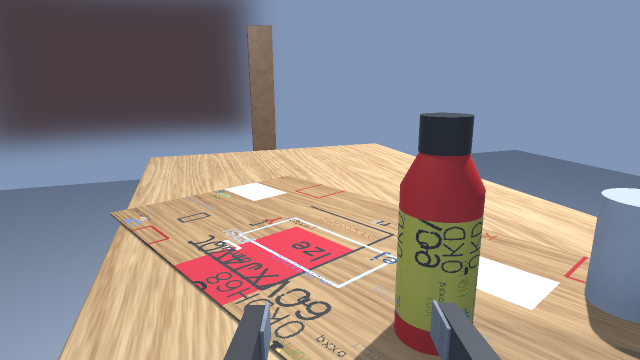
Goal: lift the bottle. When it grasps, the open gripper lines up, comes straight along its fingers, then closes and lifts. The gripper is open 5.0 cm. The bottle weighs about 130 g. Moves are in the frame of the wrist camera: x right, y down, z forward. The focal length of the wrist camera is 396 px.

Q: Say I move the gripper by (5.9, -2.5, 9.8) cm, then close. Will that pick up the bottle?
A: Yes
